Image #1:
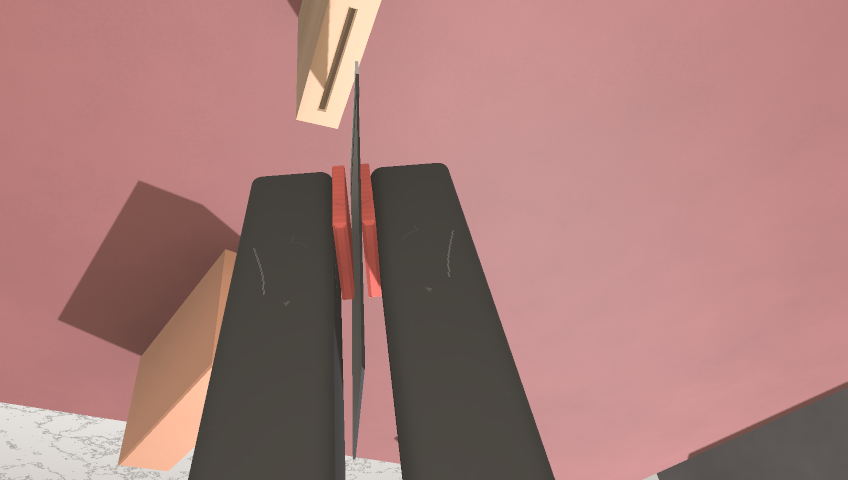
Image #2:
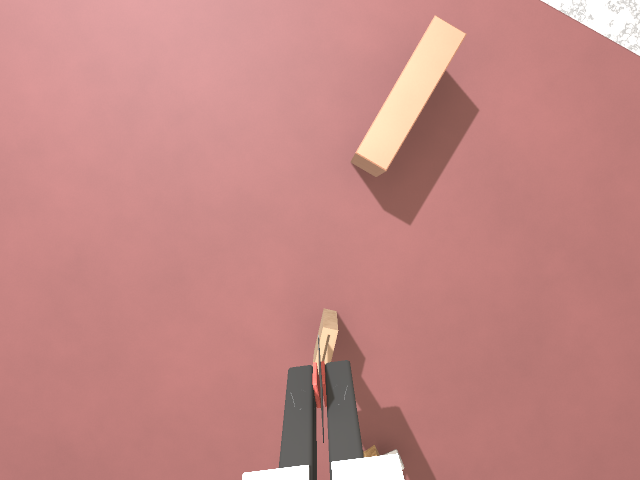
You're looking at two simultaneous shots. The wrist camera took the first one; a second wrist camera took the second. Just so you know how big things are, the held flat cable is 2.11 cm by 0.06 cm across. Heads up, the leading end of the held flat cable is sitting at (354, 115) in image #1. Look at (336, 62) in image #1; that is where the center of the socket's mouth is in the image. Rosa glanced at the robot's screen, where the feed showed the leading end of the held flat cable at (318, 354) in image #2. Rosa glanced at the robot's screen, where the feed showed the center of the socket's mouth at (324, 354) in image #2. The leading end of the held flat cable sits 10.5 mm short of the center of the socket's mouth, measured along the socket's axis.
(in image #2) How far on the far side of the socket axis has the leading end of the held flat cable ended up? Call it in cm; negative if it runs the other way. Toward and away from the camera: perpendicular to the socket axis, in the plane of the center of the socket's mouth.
-0.37

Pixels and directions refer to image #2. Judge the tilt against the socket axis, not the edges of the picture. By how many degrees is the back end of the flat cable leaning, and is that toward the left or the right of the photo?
3°, toward the right.

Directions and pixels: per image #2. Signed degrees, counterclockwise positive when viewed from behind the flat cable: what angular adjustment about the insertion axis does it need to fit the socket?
-14

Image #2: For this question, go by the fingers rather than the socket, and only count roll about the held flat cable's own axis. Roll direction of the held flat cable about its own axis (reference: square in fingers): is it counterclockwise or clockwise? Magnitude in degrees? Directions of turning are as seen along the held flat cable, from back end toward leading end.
clockwise, 7°

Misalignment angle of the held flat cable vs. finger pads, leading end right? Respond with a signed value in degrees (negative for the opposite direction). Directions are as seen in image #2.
-2

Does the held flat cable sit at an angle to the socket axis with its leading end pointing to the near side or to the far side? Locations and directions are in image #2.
near side

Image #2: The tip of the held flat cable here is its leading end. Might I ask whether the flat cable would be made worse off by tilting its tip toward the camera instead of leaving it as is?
Yes
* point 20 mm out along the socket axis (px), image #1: (340, 130)
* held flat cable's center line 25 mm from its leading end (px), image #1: (355, 210)
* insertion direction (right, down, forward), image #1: [-0.13, -0.74, 0.66]
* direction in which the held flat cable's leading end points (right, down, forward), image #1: [-0.09, -0.72, 0.69]
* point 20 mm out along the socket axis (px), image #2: (324, 368)
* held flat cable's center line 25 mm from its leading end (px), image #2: (320, 376)
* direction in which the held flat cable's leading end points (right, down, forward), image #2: [-0.03, -0.12, 0.99]
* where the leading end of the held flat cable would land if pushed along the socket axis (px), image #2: (319, 347)
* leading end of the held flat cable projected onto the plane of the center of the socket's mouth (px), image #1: (351, 81)

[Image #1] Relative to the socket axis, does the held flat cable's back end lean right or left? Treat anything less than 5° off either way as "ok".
ok

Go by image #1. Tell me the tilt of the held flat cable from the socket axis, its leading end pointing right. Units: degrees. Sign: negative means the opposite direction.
+2
